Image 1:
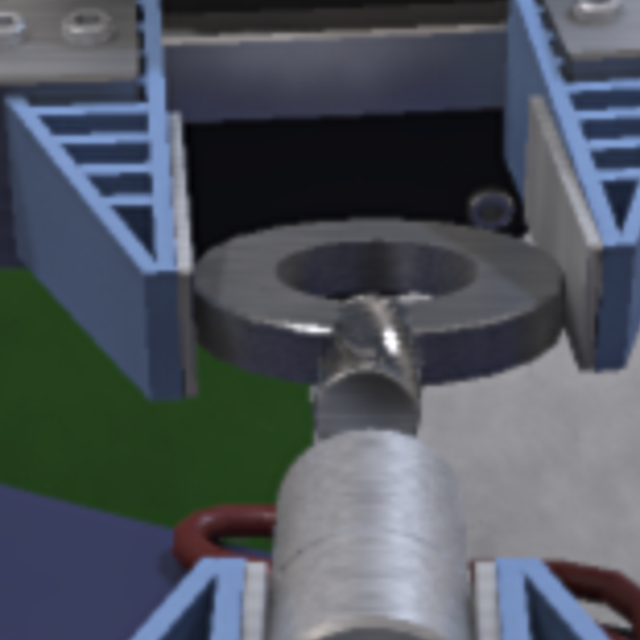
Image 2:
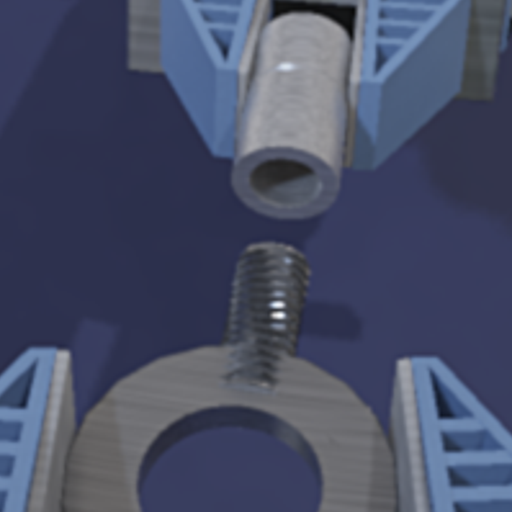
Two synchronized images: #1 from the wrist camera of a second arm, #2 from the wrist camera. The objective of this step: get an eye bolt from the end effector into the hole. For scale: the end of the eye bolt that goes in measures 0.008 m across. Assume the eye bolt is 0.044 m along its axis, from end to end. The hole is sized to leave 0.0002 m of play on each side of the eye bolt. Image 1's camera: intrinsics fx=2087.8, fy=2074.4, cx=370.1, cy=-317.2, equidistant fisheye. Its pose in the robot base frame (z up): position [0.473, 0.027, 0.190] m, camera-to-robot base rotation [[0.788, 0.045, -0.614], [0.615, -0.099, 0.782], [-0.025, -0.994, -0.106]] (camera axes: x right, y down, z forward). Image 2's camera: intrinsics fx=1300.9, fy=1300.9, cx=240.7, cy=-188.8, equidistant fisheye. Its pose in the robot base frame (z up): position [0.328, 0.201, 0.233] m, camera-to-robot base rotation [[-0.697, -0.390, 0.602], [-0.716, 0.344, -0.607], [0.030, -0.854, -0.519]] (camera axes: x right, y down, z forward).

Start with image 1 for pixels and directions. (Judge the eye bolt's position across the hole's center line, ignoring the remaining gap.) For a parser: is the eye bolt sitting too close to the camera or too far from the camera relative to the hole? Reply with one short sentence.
It is too close to the camera.

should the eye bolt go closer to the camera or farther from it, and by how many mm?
farther from the camera, 0.8 mm

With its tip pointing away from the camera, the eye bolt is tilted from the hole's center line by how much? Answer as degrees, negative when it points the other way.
-5

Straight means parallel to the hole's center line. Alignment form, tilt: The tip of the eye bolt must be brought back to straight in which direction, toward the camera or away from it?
The tip must be brought back 5° away from the camera.
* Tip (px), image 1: [366, 417]
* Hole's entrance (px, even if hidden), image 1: [370, 510]
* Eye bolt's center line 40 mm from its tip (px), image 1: [380, 255]
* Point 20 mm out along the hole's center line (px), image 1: [370, 384]
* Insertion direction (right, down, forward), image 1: [0.00, 0.11, -0.99]
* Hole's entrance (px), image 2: [285, 183]
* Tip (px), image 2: [275, 262]
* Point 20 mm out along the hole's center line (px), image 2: [263, 320]
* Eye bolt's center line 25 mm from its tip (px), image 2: [235, 467]
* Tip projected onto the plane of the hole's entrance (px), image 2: [287, 179]
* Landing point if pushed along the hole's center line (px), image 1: [365, 499]

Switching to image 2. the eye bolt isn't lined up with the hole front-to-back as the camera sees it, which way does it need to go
back, away from the camera

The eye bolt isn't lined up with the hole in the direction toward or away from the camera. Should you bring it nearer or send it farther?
Farther

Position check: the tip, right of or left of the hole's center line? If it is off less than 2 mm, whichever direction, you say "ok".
ok

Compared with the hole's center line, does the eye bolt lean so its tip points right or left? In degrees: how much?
Right, 1°
